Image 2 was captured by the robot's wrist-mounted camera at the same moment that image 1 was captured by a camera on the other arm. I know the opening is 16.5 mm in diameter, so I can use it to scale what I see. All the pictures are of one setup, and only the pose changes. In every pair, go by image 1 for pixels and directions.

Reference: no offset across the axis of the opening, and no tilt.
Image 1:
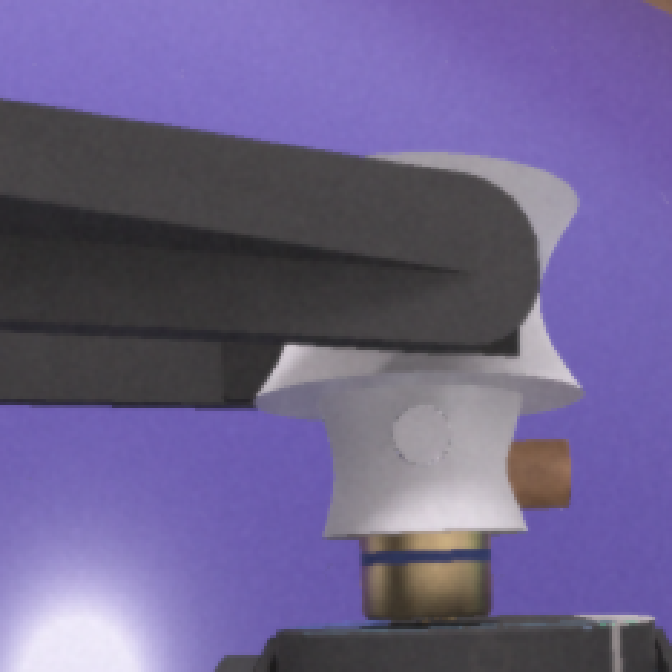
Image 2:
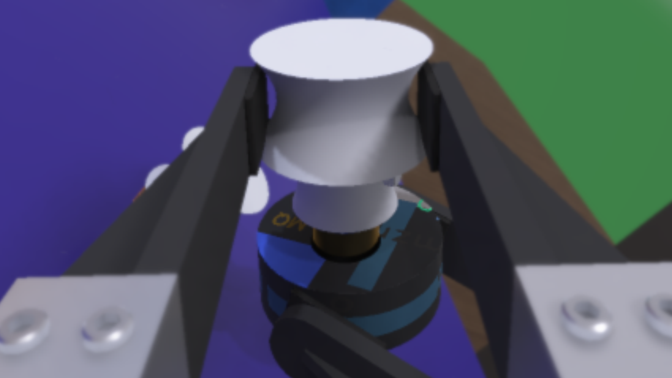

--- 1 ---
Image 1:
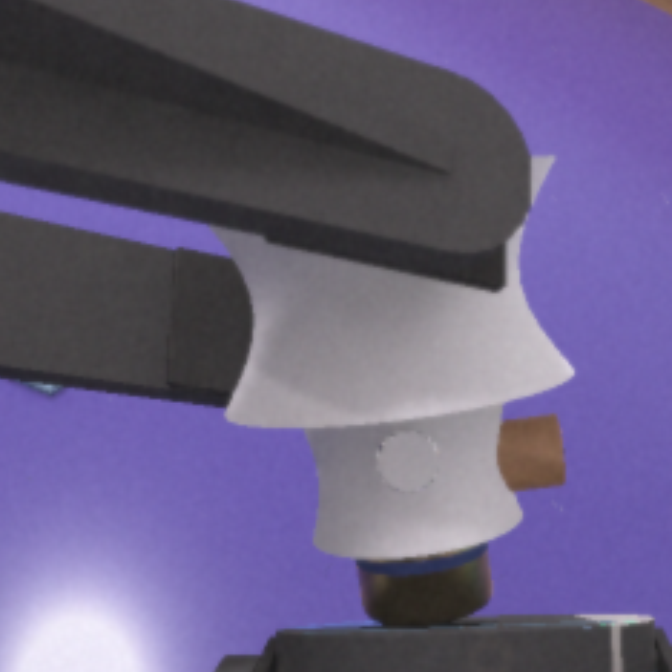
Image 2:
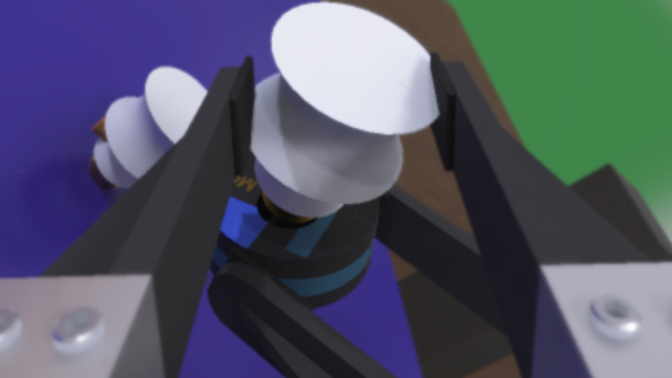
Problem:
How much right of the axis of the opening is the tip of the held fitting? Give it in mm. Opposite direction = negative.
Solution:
0
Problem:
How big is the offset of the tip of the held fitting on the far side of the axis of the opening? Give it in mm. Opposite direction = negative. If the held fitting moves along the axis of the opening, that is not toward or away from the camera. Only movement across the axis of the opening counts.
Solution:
0
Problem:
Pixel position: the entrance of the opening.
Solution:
[428, 624]
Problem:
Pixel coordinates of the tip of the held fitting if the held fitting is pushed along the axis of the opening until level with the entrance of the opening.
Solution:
[429, 624]

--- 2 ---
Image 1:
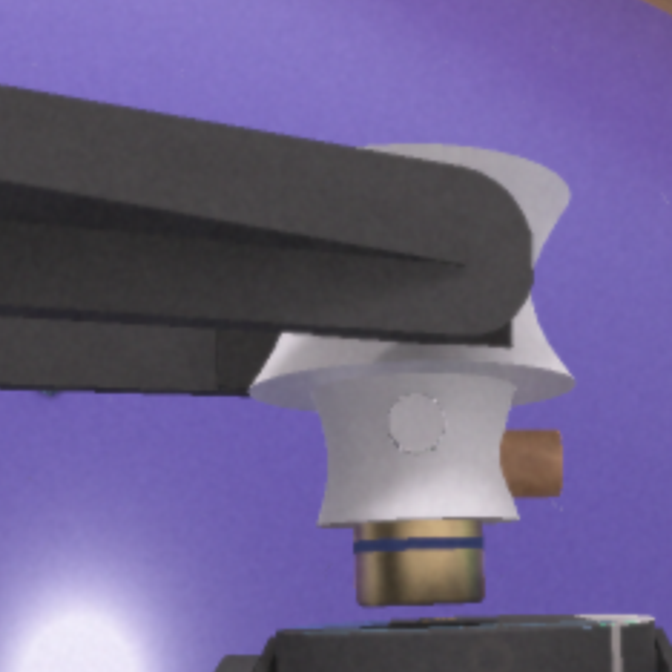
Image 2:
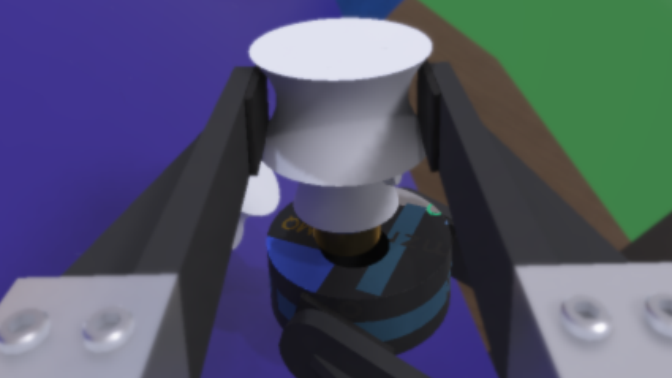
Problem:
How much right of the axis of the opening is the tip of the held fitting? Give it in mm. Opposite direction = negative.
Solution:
-1
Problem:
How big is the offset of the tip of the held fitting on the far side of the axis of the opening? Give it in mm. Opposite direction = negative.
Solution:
2
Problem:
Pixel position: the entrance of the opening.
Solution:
[428, 624]
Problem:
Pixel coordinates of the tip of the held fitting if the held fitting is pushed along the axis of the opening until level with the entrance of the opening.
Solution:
[421, 624]

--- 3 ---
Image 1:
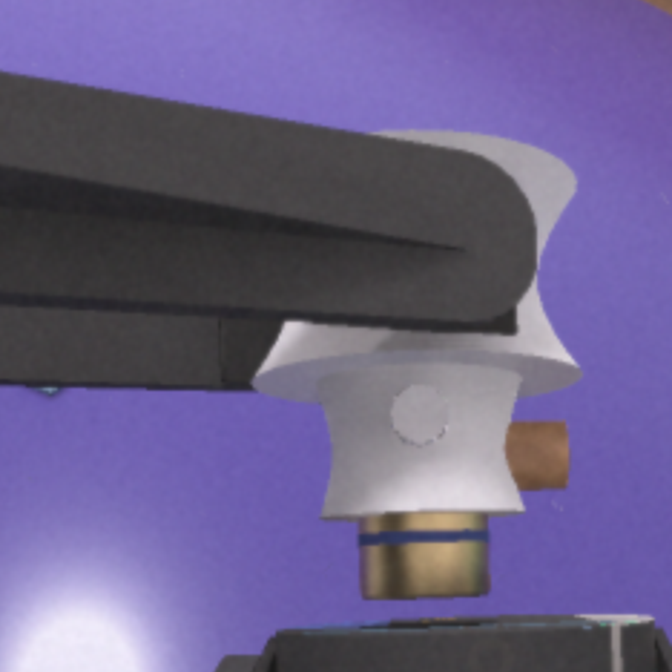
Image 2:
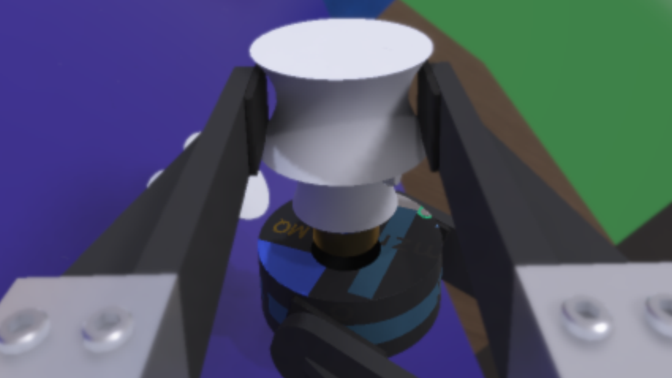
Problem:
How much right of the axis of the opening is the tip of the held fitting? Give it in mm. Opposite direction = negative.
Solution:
0
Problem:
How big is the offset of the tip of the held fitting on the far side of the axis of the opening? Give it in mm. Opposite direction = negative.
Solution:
0
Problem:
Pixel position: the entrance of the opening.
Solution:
[428, 624]
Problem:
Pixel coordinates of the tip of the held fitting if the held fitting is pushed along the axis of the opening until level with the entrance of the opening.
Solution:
[426, 625]

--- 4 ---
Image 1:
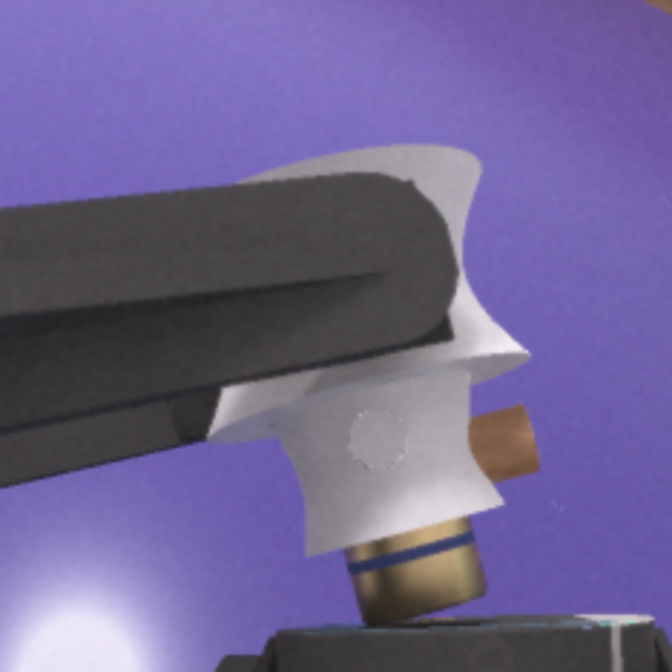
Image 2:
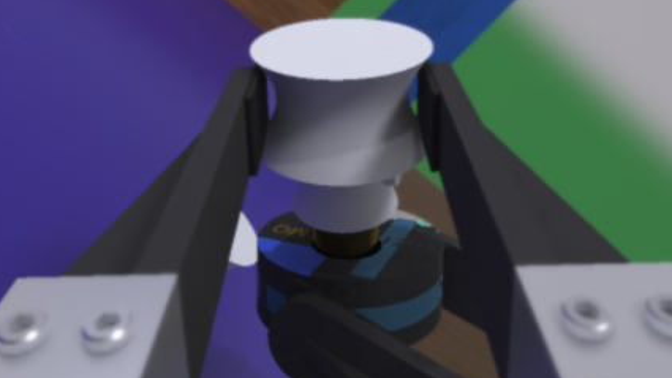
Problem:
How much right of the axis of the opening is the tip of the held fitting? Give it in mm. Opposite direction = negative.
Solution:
0
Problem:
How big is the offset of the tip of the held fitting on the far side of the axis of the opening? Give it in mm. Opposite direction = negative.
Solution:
0
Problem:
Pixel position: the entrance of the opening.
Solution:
[428, 624]
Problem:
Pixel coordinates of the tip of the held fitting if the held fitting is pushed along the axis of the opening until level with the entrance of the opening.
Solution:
[427, 624]

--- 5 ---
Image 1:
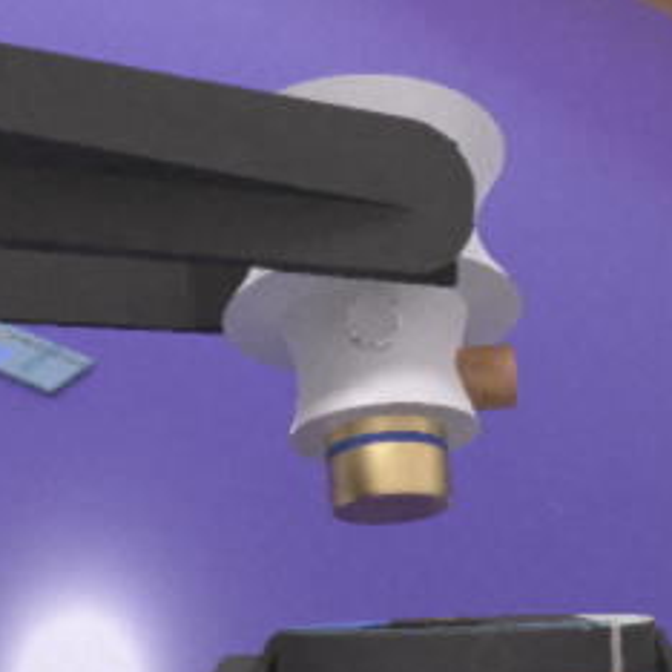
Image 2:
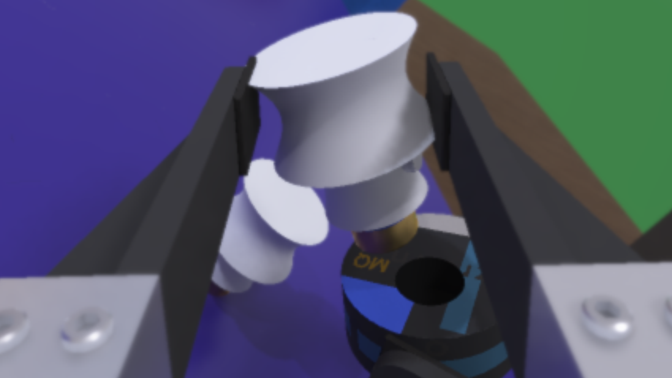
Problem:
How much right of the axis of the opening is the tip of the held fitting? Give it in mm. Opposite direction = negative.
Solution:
-4
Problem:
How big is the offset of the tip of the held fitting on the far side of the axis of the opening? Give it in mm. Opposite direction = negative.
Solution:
9
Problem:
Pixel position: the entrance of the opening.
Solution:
[428, 624]
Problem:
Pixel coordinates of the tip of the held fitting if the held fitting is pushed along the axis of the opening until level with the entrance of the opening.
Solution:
[396, 623]
